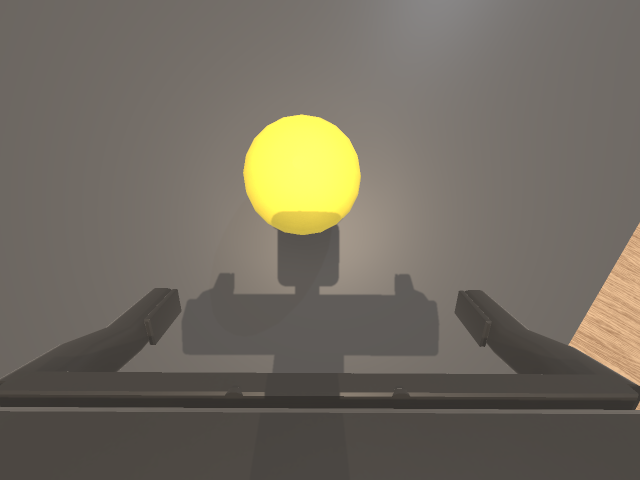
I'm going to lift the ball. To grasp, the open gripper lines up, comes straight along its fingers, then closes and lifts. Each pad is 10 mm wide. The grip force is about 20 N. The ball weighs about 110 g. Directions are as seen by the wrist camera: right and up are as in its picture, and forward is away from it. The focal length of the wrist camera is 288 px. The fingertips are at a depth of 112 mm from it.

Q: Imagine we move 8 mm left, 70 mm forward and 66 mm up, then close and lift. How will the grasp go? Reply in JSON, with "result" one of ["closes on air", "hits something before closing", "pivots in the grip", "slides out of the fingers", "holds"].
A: {"result": "holds"}
